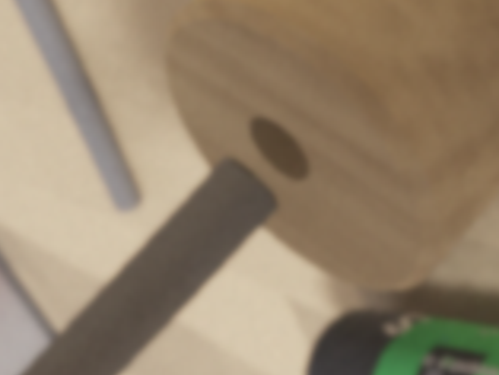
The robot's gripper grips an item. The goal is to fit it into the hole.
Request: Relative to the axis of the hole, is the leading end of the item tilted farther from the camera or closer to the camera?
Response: Closer
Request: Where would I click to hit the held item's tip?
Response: (254, 178)
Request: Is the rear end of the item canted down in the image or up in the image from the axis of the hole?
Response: Down
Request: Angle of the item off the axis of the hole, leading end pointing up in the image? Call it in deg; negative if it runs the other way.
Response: 4.2
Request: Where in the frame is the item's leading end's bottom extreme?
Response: (276, 198)
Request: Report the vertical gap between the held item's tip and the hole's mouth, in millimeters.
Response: 4.3
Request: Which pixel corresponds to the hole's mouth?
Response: (278, 149)
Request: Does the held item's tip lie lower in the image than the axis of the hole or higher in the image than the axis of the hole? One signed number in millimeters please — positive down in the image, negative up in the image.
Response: 0.5
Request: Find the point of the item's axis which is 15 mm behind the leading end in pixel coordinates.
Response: (160, 279)
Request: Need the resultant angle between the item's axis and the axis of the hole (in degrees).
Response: 18.2
